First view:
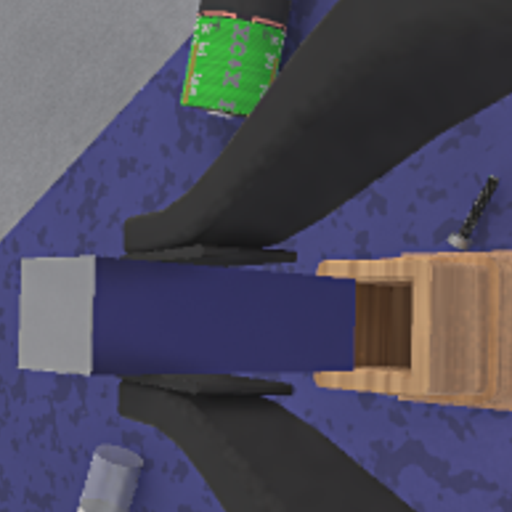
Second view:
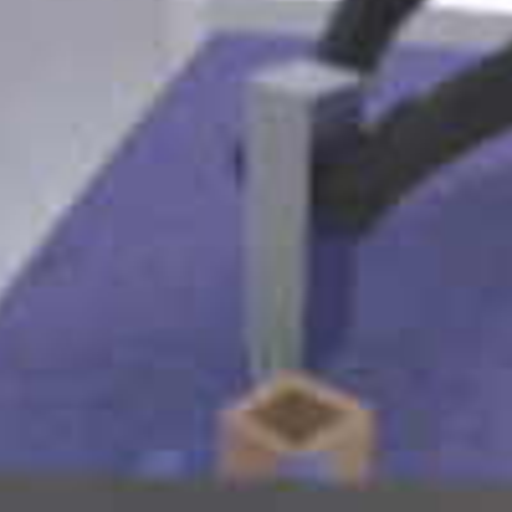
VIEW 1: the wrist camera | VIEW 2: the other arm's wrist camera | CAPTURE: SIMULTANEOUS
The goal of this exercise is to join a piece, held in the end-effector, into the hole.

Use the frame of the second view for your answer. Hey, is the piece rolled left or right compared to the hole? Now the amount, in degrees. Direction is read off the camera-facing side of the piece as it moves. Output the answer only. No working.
0°
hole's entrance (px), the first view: (369, 325)
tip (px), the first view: (316, 323)
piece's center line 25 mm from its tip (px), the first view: (233, 320)
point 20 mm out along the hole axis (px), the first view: (311, 323)
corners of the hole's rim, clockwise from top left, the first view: (333, 281), (410, 281), (407, 372), (330, 367)
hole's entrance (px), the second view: (296, 413)
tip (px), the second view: (297, 349)
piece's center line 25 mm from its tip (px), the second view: (300, 255)
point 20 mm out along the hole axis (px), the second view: (298, 343)
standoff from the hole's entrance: 18.2 mm
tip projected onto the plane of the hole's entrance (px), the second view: (296, 413)
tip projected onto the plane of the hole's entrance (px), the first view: (369, 325)
